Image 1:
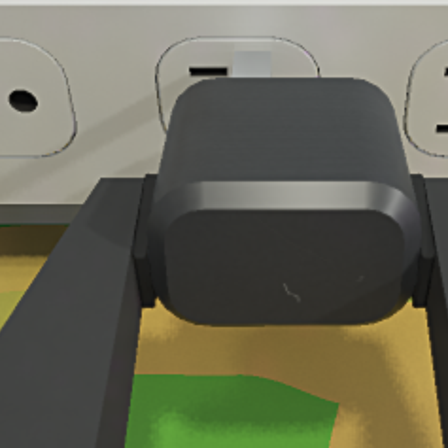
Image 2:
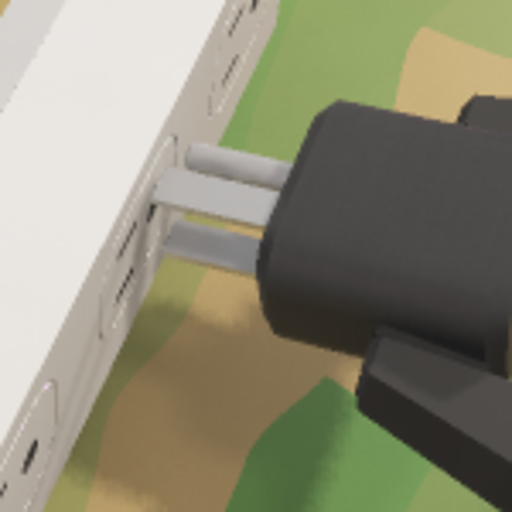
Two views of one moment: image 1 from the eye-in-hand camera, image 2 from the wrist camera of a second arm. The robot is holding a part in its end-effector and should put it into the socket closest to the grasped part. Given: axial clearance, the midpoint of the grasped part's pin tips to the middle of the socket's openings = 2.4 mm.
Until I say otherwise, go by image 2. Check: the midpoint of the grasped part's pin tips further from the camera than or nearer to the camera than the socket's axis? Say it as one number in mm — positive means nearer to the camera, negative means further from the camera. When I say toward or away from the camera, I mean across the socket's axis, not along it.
-0.4
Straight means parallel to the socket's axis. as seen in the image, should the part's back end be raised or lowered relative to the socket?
it should be lowered.
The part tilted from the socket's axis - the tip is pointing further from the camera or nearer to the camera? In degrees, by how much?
Further, 9.5°
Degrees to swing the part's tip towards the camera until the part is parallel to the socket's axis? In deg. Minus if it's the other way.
+9.5
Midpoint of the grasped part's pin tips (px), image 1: (282, 88)
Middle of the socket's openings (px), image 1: (238, 101)
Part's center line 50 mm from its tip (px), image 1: (284, 249)
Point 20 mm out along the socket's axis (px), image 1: (234, 173)
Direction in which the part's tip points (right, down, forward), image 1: [-0.01, -0.57, 0.82]
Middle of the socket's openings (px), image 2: (138, 237)
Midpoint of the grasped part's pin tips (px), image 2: (175, 185)
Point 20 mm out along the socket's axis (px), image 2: (264, 284)
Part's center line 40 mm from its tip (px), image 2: (435, 246)
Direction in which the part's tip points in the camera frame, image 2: [-0.90, -0.19, 0.39]
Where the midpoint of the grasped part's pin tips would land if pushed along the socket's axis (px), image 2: (160, 179)
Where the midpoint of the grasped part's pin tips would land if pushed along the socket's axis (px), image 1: (282, 80)
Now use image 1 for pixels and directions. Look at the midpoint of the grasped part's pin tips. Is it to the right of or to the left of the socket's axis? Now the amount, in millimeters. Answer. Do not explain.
Right, 7.8 mm
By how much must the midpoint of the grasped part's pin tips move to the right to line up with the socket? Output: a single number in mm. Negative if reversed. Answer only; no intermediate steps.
-7.8
